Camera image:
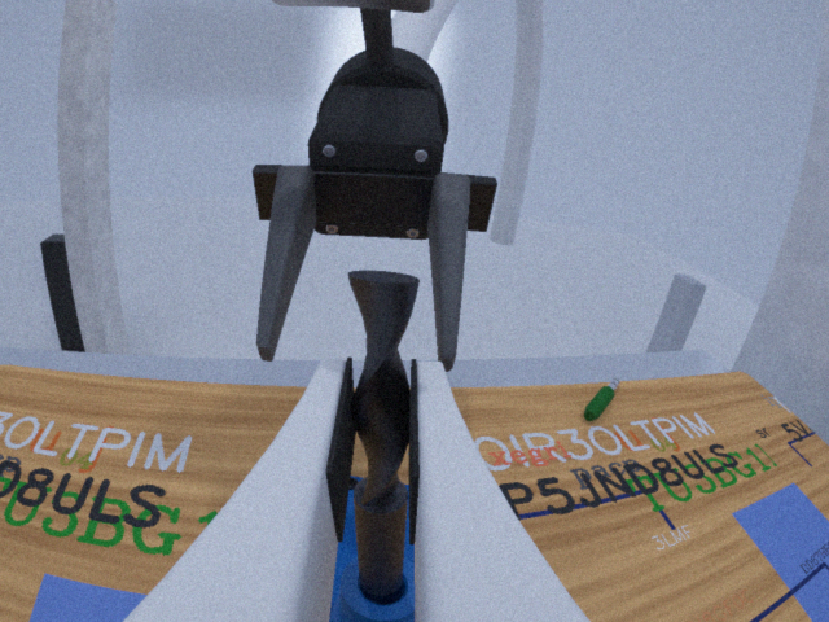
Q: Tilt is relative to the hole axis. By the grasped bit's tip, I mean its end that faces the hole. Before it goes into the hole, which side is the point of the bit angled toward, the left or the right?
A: It's angled toward the right.
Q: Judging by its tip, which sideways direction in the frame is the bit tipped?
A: Right
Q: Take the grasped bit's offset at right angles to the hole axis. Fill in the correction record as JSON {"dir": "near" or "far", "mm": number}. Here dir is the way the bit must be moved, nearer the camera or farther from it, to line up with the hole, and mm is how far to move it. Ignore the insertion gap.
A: {"dir": "near", "mm": 1}
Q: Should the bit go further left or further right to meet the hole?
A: right
